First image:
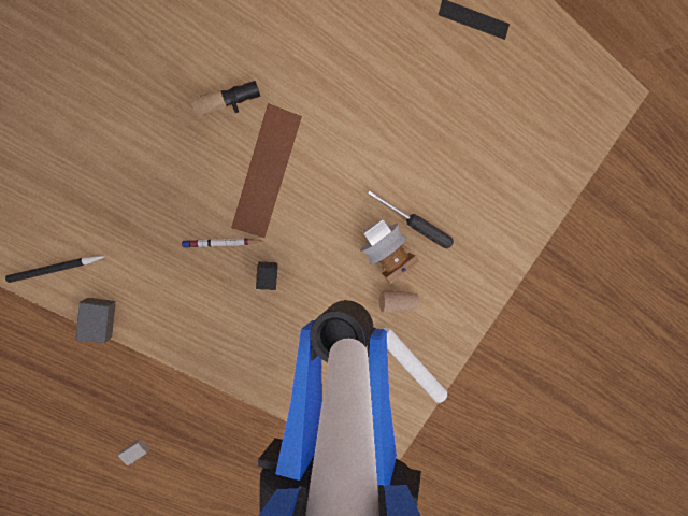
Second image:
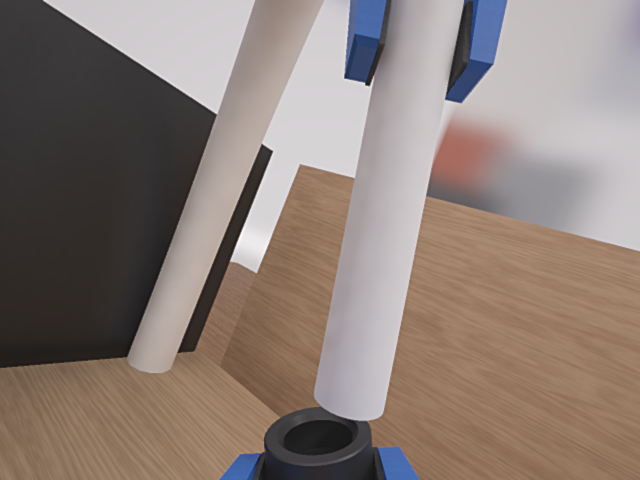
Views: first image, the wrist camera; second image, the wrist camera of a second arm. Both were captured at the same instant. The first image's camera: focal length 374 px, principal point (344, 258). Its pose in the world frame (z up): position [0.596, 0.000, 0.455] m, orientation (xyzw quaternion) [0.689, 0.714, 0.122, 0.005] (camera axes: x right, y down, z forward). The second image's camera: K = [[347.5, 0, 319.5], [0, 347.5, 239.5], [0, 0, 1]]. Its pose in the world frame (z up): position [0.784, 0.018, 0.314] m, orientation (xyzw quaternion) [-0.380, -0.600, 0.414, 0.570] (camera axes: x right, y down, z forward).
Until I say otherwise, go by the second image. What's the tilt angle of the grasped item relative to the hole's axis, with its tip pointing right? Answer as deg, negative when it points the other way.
-15
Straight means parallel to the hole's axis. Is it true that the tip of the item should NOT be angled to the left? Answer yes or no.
yes
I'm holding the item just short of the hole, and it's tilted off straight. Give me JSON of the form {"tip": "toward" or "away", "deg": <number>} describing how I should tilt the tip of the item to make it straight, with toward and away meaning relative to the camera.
{"tip": "toward", "deg": 3}
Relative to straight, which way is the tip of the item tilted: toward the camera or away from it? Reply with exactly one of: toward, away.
away
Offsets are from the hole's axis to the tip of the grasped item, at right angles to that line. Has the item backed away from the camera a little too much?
No
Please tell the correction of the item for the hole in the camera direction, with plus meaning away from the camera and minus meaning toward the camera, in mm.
+5 mm
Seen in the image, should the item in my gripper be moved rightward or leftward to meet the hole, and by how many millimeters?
Leftward, 10 mm
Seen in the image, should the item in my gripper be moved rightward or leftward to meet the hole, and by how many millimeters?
Leftward, 10 mm
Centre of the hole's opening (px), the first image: (336, 338)
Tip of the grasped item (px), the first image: (348, 356)
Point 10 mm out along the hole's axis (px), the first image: (331, 345)
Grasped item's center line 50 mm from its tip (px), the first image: (346, 414)
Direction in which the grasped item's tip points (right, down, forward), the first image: [0.03, -0.20, 0.98]
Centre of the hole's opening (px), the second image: (317, 430)
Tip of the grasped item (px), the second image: (348, 400)
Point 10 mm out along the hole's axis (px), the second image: (315, 397)
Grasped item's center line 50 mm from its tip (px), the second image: (381, 231)
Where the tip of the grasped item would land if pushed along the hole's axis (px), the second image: (351, 437)
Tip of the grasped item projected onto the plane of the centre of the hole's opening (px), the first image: (353, 348)
